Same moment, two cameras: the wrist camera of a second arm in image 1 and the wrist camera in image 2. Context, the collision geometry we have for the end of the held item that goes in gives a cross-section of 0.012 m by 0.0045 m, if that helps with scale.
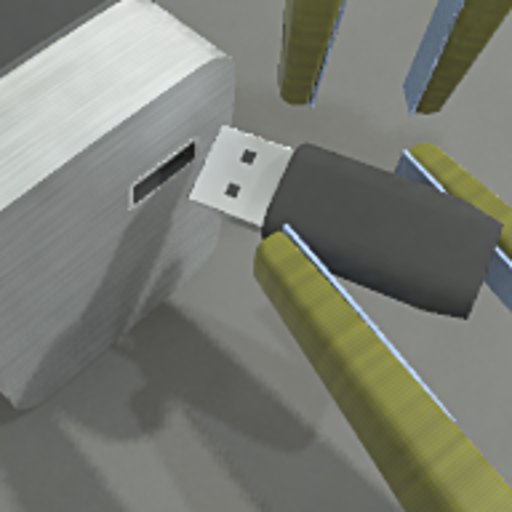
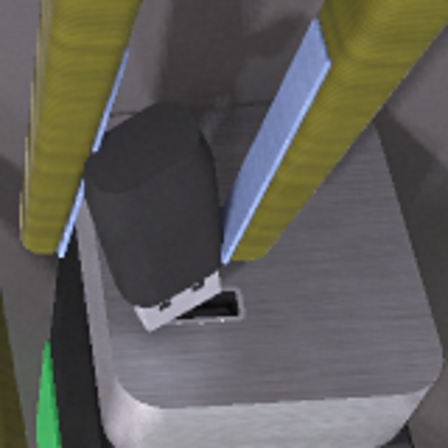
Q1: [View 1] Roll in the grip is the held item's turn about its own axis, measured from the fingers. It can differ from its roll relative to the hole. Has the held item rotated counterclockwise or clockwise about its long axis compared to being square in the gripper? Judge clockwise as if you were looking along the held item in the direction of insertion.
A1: counterclockwise

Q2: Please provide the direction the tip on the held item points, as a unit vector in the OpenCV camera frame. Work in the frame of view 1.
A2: [-0.86, -0.37, 0.35]

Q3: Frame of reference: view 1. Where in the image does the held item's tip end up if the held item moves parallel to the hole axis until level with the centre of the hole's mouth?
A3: (185, 147)

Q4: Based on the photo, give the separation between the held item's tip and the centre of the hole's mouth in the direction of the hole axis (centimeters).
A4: 0.47

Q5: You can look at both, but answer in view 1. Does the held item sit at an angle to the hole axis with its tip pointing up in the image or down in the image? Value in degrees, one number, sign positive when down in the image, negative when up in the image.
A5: 19

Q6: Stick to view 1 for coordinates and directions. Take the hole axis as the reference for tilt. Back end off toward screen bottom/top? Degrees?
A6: Toward screen top, 19°

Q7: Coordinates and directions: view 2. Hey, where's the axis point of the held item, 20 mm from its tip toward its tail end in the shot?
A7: (162, 236)

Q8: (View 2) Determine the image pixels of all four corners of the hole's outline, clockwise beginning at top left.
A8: (155, 295), (235, 290), (240, 315), (159, 320)

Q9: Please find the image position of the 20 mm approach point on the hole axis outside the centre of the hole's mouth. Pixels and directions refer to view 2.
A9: (224, 219)

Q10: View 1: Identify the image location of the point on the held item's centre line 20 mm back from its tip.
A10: (337, 214)

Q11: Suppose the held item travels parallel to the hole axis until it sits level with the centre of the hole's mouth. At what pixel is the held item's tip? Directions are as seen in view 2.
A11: (172, 319)

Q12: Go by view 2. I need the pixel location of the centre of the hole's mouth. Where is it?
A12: (197, 305)

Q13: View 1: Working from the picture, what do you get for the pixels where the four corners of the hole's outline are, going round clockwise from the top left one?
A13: (132, 187), (194, 139), (193, 159), (133, 205)

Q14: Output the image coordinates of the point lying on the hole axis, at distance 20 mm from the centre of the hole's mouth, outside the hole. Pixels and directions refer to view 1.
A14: (265, 259)

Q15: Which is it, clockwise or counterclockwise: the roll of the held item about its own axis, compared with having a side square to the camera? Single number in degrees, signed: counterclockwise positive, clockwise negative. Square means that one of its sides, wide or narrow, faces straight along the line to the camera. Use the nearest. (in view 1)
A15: -16

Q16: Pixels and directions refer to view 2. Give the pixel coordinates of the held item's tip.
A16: (177, 301)

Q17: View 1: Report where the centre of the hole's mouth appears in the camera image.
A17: (164, 172)

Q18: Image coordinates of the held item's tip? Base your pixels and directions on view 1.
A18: (208, 166)

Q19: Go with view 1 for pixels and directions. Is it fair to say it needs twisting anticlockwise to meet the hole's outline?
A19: No

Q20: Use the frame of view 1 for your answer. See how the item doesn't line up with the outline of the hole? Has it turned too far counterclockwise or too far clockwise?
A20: counterclockwise

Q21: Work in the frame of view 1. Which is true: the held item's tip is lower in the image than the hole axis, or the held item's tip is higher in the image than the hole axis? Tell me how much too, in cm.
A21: 0.47 cm higher

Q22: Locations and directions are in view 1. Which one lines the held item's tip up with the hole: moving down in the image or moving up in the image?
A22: down

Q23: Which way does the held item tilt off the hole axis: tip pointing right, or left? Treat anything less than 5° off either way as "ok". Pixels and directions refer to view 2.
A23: right

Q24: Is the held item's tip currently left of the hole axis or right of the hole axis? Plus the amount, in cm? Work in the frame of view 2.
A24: 0.30 cm left
